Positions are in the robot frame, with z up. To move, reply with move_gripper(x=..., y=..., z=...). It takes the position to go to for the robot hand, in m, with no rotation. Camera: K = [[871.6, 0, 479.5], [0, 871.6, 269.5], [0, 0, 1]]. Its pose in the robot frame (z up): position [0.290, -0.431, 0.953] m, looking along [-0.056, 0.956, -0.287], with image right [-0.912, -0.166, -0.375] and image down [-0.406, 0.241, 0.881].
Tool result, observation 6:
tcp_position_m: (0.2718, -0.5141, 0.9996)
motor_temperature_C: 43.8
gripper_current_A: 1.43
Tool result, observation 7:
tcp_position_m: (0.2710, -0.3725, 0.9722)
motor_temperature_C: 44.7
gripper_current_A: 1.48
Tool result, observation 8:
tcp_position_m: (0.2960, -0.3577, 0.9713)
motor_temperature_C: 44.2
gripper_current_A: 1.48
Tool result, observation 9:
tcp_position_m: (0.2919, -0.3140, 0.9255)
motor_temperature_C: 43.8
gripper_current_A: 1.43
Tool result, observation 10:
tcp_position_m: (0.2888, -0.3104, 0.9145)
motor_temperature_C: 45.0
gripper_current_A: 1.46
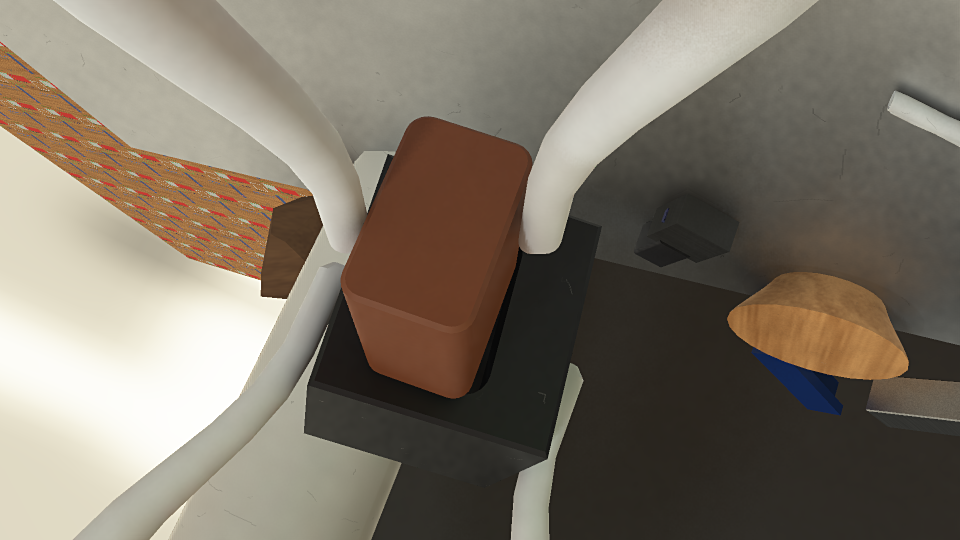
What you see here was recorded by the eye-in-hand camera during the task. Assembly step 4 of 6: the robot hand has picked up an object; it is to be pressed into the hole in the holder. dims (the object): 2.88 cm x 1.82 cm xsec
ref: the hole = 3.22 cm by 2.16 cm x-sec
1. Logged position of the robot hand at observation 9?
(0.2919, -0.3140, 0.9255)
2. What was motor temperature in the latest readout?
45.0 C
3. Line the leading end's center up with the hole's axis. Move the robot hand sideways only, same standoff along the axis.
move_gripper(x=0.2889, y=-0.3101, z=0.9113)
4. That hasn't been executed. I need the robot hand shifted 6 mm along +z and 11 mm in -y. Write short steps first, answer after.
Now at (0.2888, -0.3104, 0.9145)
Move by (0.0000, -0.0110, 0.0060)
x: 0.2888 + 0.0000 = 0.2888
y: -0.3104 - 0.0110 = -0.3214
z: 0.9145 + 0.0060 = 0.9205
So: move_gripper(x=0.2888, y=-0.3214, z=0.9205)
